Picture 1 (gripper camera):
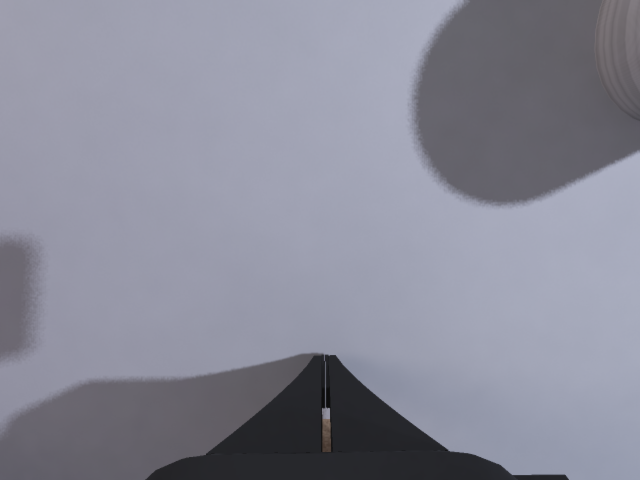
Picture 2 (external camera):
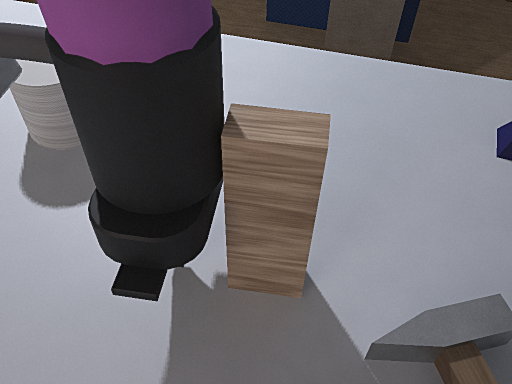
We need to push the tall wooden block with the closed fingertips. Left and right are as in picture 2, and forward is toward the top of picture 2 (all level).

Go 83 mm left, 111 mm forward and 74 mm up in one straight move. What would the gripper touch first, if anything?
Nothing
